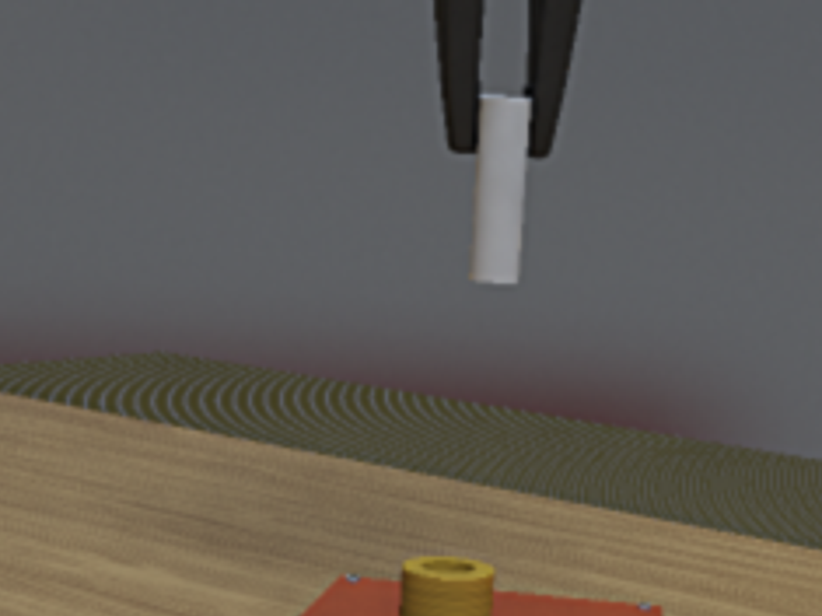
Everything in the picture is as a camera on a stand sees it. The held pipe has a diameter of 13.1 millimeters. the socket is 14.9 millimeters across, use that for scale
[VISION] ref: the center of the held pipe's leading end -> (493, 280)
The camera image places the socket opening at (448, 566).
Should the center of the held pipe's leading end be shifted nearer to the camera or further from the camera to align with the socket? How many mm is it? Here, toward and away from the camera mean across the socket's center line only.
Hard to tell from this view: somewhere between 7.0 mm nearer and 11.0 mm further. I'd look again from closer, or from another side.
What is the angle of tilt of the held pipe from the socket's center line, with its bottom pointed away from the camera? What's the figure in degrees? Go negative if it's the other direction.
0
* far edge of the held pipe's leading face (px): (493, 278)
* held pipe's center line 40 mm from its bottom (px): (503, 126)
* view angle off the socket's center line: 77°
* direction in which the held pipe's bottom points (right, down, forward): [-0.07, 0.97, 0.24]
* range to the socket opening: 51.5 cm
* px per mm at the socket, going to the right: 3.6
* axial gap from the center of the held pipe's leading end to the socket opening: 78.4 mm
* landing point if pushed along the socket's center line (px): (475, 566)
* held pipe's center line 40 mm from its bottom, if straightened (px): (503, 126)
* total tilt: 0°
